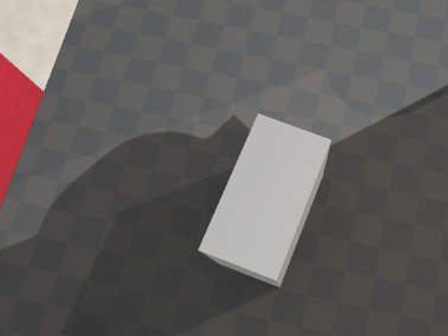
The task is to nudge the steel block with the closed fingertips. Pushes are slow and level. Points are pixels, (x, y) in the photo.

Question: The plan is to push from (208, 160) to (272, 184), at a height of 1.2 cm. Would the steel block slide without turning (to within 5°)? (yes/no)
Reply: no
